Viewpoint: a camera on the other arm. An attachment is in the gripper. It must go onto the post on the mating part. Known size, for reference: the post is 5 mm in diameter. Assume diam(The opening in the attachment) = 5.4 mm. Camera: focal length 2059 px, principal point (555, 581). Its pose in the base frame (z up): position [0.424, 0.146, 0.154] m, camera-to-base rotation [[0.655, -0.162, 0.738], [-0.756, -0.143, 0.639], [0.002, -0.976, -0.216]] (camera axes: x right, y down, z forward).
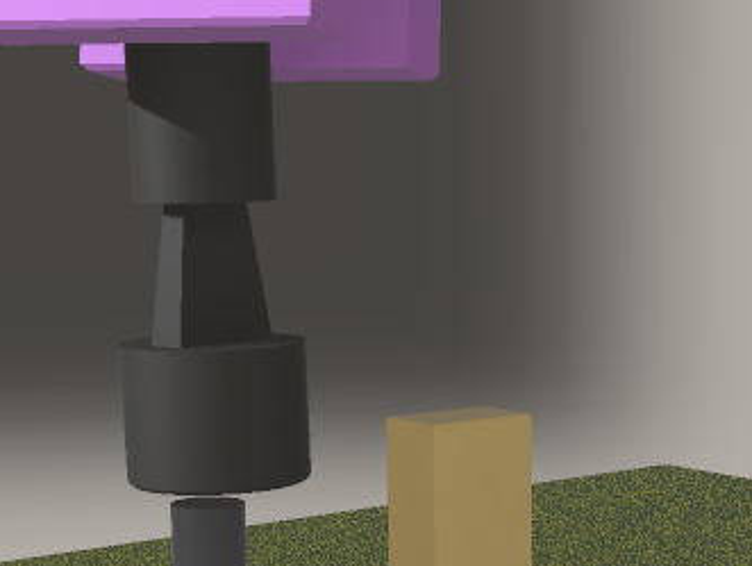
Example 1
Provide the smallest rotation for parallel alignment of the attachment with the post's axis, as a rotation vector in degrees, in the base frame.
[1, 1, 0]

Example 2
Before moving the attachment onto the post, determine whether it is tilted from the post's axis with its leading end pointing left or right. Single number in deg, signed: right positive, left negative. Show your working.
Leading end at (220, 480)
20 mm back along its center line: (204, 185)
If it were straight, that would be at (210, 185)
The difference has a component of 5.6 px left
At about 15.13 px/mm, that's 5.6 / 15.13 = 0.4 mm
Its rear end leans asin(0.4 / 20) = 1° that way, so its leading end points right
Answer: 1

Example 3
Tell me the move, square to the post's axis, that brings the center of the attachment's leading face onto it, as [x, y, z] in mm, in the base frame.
[-1.9, -1.0, 0.0]

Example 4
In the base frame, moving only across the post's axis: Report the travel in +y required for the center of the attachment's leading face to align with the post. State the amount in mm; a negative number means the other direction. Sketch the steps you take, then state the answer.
Move right ≈ -0.9 mm, along [0.77, -0.64, 0.00]
Move away from the camera ≈ -2.0 mm, along [0.64, 0.77, 0.00]
y: -0.9 × -0.64 + -2.0 × 0.77 = -1.0 mm
Answer: -1.0

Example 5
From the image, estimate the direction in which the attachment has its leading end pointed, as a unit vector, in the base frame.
[0.01, -0.01, -1.00]

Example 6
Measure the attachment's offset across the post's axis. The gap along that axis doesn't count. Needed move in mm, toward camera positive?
2.0 mm

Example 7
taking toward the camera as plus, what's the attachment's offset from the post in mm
-2.0 mm

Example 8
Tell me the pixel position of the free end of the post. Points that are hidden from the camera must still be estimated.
(207, 502)

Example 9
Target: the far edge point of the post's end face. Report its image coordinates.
(207, 496)

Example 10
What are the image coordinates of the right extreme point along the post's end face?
(244, 501)

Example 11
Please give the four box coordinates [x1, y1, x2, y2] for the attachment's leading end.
[127, 465, 310, 496]

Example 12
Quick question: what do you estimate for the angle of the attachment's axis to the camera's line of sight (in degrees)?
81°

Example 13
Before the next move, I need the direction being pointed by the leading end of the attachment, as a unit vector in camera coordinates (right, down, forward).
[0.02, 0.98, 0.22]

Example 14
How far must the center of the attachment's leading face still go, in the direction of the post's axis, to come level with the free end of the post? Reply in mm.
1.2 mm

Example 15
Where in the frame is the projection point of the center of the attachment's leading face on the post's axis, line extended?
(207, 485)

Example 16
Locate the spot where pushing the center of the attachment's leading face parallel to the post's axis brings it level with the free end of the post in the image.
(220, 497)
